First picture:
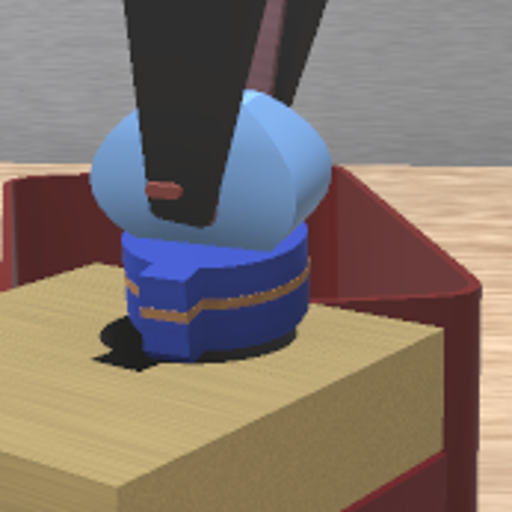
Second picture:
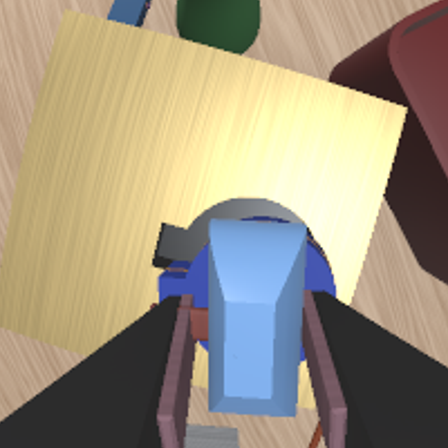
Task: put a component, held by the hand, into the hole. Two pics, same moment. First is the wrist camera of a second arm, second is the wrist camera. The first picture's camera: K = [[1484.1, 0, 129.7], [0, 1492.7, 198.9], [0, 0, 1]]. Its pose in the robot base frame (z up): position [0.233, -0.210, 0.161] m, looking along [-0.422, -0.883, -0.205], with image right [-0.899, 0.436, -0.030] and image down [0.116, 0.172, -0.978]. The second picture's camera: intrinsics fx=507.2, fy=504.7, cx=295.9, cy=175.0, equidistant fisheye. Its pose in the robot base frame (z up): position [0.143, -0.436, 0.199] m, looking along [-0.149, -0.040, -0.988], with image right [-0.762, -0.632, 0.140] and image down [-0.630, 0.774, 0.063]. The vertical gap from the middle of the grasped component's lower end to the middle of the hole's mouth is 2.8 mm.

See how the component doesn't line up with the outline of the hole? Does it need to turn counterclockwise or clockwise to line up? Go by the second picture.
clockwise
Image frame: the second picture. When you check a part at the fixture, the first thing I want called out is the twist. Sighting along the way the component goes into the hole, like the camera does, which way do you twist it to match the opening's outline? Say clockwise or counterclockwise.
clockwise
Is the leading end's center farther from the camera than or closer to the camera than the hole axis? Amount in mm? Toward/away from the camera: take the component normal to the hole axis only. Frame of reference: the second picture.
farther, 3.1 mm
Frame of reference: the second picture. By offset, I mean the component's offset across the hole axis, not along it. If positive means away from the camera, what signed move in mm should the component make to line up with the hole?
-3.1 mm
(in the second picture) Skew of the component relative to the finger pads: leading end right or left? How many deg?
right, 5.9°
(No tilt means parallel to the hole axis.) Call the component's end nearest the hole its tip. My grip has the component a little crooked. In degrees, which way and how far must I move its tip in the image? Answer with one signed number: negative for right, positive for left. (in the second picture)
8.0°
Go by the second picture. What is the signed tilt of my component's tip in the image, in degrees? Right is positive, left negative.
8.0°
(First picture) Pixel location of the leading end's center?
(218, 312)
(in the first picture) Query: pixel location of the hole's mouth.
(198, 332)
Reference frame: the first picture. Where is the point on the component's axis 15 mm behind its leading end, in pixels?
(213, 227)
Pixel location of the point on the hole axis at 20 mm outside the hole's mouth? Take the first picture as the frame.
(195, 213)
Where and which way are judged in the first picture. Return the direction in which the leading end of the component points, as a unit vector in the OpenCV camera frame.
[0.07, 0.94, 0.33]
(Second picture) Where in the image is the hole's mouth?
(248, 268)
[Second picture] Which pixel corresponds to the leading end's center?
(263, 282)
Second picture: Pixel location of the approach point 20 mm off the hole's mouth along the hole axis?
(253, 295)
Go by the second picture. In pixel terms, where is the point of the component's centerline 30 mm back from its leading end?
(252, 334)
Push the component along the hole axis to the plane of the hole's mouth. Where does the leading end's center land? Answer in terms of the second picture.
(262, 279)
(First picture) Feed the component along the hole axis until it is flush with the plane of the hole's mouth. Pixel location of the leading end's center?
(219, 328)
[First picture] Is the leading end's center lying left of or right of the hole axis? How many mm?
right, 3.5 mm
